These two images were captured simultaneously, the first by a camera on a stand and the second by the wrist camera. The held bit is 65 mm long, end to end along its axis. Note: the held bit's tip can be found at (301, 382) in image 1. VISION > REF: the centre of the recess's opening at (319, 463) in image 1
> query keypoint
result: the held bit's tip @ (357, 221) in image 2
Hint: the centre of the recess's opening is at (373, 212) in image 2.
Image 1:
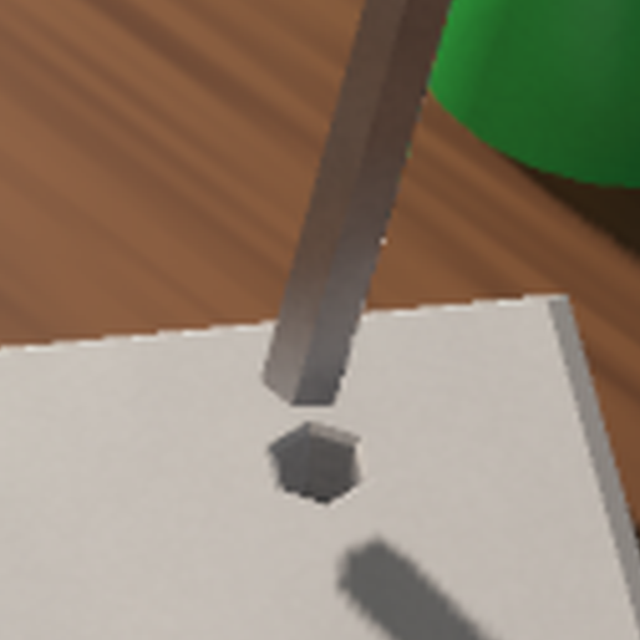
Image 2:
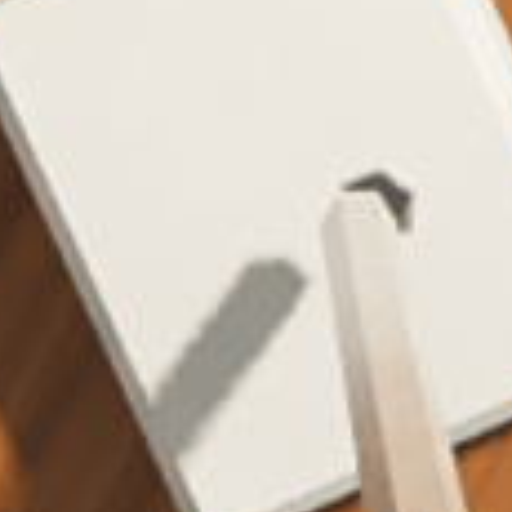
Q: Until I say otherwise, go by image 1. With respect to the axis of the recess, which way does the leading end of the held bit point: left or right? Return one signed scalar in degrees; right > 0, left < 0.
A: -8

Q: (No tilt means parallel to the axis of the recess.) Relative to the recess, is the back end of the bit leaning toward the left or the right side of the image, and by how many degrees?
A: Toward the right side, 8 degrees

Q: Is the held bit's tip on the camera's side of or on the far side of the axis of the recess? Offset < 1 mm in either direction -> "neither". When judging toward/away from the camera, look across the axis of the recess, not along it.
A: neither

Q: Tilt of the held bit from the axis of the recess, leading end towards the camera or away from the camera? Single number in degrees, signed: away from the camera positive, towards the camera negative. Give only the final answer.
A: -7

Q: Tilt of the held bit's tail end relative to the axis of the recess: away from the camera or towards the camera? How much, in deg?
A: 7° away

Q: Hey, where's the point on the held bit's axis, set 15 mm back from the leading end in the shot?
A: (355, 191)

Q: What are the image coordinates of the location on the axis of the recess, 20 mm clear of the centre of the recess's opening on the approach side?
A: (340, 235)

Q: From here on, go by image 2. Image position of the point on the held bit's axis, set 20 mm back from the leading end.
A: (382, 350)

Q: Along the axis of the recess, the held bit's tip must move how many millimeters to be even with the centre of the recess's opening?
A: 8 mm

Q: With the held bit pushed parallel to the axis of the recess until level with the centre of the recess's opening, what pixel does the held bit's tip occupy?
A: (363, 192)

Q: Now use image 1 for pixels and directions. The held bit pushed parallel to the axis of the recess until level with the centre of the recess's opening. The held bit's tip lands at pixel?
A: (293, 466)

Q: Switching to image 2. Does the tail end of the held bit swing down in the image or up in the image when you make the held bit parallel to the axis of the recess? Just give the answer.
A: up

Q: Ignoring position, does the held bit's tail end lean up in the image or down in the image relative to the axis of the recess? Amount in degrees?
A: 7° down
